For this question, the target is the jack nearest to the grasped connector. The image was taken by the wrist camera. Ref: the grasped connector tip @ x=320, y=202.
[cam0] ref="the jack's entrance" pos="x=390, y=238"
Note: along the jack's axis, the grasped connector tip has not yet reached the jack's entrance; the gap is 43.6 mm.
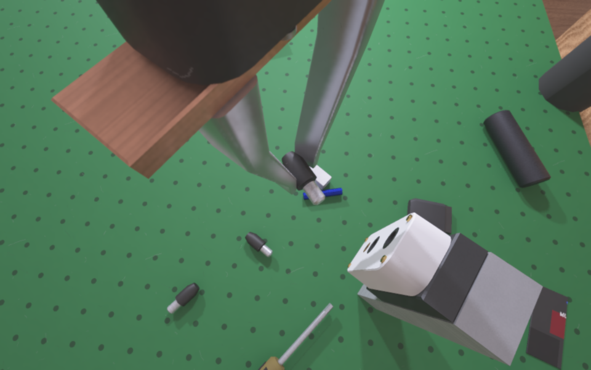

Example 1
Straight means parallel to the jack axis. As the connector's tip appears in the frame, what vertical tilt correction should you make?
Tip tilted up
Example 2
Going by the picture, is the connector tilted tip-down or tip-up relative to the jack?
tip-down
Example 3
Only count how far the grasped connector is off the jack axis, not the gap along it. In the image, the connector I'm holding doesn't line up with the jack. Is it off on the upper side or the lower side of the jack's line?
lower
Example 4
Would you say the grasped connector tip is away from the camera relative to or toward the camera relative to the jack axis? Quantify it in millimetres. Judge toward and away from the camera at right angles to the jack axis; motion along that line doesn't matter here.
Unclear from this view: probably between 6.0 mm toward and 6.0 mm away. A closer look or another angle would help.
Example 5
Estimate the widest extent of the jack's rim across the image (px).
17 px
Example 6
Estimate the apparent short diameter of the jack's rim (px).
4 px
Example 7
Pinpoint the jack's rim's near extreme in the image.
x=392, y=238
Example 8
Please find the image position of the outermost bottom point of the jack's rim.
x=385, y=244
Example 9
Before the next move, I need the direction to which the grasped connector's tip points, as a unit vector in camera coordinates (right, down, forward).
[0.55, 0.79, -0.26]
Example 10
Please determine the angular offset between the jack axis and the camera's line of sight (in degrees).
79 deg
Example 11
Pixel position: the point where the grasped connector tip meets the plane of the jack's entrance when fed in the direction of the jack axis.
x=383, y=247
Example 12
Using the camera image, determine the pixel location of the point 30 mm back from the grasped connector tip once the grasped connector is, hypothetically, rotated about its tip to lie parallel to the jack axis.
x=281, y=173
